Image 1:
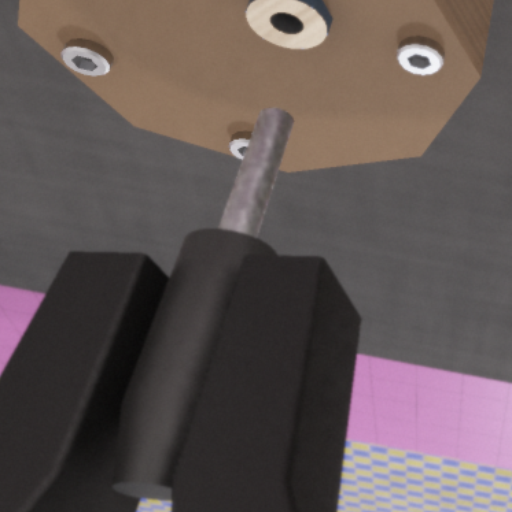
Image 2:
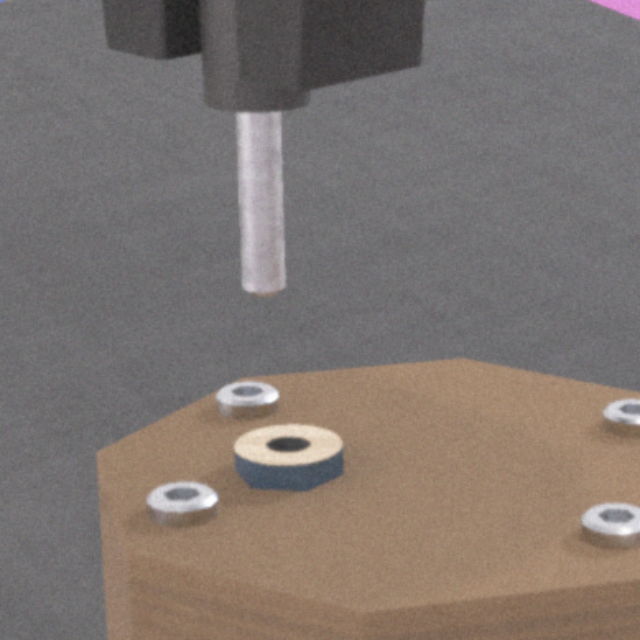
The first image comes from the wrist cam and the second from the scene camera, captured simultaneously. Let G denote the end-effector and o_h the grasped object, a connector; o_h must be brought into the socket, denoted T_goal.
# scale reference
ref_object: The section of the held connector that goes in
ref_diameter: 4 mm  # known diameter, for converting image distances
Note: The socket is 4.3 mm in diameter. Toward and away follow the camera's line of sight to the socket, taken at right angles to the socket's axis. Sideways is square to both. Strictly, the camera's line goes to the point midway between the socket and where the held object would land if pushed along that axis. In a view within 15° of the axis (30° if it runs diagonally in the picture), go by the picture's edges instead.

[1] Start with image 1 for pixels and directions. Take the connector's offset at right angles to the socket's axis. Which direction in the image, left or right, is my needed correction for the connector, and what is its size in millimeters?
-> Left, 2.4 mm
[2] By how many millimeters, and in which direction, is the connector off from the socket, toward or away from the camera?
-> 1.3 mm toward the camera
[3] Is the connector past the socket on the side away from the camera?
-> No
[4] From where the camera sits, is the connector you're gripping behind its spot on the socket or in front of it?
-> In front
